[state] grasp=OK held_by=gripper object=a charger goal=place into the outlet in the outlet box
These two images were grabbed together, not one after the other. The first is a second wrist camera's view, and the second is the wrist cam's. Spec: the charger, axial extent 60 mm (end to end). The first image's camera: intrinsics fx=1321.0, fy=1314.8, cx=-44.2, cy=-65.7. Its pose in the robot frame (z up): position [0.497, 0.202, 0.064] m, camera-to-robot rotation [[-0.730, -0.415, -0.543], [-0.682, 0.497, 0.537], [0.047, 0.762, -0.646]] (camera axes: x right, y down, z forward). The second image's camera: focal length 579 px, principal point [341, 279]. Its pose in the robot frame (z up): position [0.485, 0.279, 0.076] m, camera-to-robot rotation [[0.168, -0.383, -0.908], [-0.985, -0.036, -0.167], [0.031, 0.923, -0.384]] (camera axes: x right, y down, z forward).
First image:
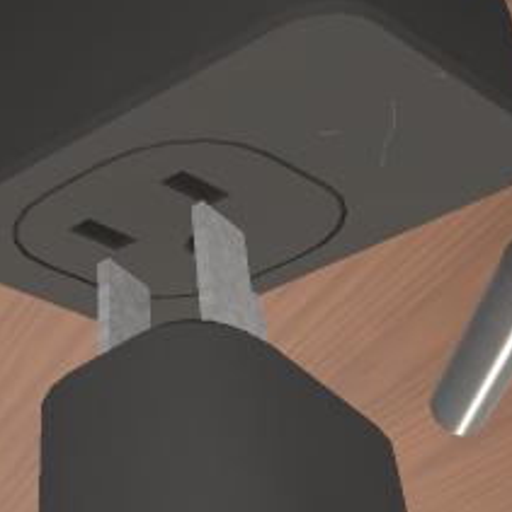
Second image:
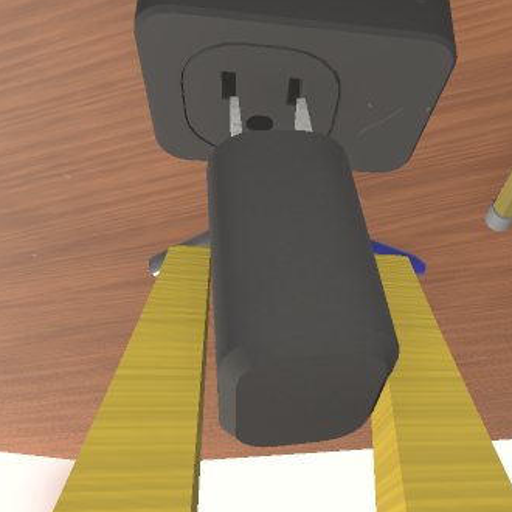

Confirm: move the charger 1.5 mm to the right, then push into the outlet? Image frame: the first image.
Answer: No. That move goes the wrong way. Tilt the charger's rear end 3.9° to the right and 16.0° further from the camera, pivoting on its tip. Move the charger 1.5 mm to the left. Then push it straight in.
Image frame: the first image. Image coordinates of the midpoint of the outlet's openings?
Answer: [179, 226]
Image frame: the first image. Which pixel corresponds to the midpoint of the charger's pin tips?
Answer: [201, 271]
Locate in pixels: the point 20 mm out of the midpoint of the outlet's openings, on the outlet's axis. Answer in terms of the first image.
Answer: [211, 412]
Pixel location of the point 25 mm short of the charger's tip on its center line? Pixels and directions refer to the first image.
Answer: [222, 489]
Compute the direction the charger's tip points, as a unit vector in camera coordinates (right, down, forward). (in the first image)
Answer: [0.08, -0.57, 0.82]
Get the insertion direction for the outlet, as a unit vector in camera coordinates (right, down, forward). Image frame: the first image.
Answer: [-0.05, -0.76, 0.65]
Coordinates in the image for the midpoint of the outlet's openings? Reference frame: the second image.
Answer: [261, 106]
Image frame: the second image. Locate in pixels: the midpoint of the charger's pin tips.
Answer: [265, 132]
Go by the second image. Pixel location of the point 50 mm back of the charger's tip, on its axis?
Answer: [298, 344]
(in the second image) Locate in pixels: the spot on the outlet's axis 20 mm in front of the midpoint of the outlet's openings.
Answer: [259, 192]
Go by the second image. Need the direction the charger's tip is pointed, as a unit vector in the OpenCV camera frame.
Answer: [-0.17, -0.79, 0.59]
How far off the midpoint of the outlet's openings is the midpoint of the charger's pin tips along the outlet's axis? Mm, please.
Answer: 5.2 mm
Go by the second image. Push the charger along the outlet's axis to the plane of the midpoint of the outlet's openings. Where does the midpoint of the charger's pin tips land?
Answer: [266, 111]
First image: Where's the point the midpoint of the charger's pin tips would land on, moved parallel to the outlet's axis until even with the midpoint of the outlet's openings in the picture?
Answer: [193, 226]
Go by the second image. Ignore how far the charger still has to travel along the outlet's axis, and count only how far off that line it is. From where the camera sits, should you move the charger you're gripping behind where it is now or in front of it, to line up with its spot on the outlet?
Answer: In front
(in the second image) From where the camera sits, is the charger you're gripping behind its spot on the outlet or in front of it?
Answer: Behind
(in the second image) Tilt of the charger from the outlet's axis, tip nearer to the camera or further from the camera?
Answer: Further
